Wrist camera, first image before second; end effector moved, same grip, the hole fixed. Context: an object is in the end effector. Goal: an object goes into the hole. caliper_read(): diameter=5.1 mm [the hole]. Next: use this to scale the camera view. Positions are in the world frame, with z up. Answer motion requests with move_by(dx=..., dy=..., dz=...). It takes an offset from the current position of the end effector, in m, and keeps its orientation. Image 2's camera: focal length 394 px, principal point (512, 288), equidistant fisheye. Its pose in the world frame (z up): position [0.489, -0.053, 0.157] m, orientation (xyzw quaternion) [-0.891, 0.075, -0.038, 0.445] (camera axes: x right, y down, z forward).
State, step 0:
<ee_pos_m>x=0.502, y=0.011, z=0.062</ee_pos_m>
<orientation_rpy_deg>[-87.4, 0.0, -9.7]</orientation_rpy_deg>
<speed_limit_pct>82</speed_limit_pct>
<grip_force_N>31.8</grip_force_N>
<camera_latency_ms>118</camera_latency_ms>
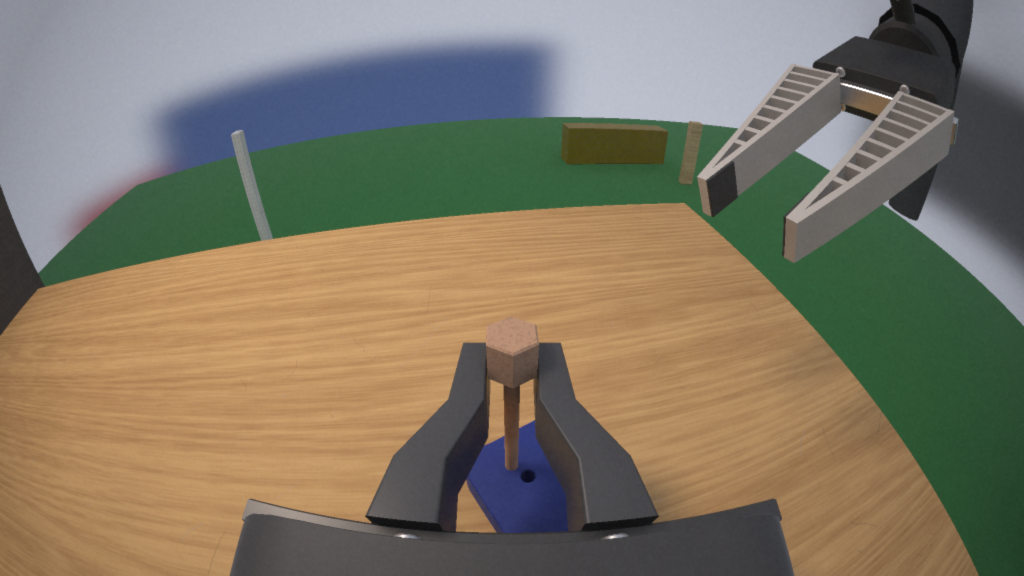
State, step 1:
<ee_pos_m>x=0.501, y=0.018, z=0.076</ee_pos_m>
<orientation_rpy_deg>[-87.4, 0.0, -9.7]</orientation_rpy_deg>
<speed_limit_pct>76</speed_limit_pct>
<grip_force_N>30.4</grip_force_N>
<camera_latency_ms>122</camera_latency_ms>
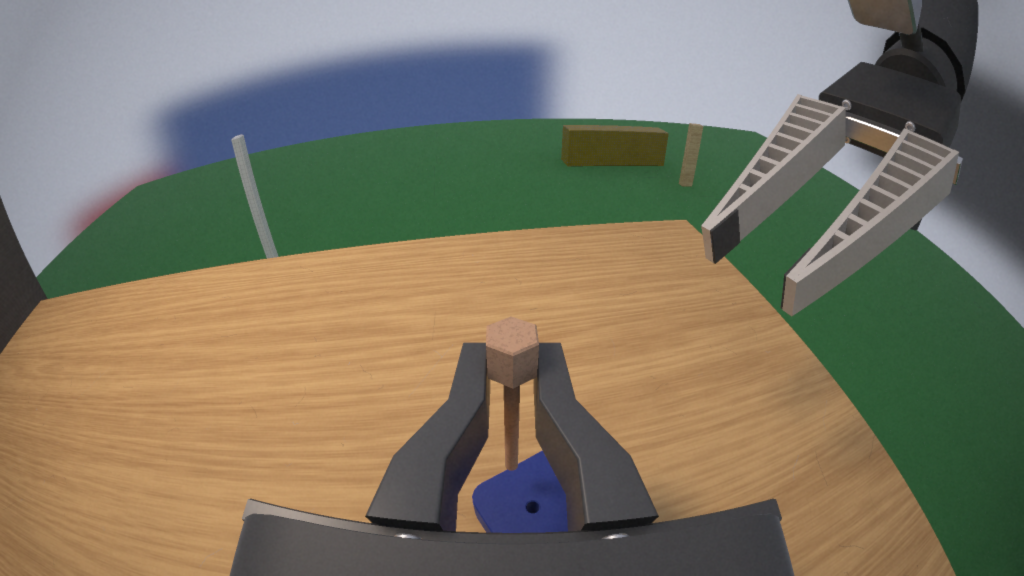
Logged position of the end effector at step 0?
x=0.502, y=0.011, z=0.062
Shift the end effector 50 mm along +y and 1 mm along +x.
move_by(dx=0.001, dy=0.050, dz=0.000)
